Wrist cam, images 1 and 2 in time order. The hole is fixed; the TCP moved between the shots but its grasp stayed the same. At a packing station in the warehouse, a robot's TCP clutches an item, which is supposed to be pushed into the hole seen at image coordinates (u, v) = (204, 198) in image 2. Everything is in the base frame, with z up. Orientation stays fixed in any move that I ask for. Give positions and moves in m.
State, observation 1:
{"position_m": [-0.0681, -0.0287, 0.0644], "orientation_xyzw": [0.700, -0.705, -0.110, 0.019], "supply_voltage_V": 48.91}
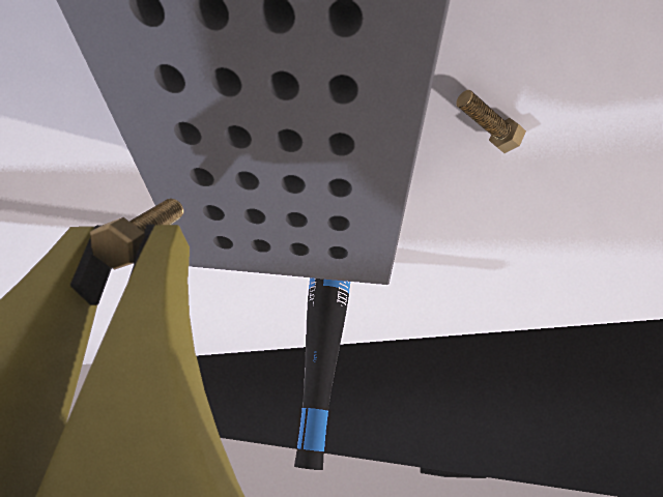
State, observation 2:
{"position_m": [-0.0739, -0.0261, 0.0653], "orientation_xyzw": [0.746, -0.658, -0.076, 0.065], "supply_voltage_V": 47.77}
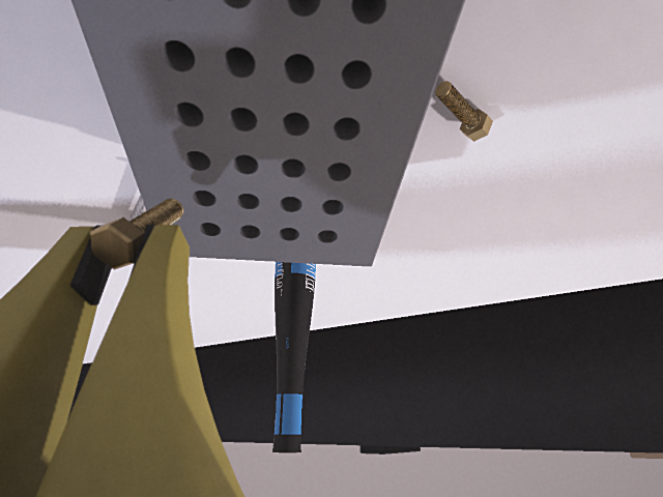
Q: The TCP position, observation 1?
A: [-0.0681, -0.0287, 0.0644]
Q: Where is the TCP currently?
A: [-0.0739, -0.0261, 0.0653]
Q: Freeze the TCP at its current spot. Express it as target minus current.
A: [0.0000, 0.0000, 0.0000]
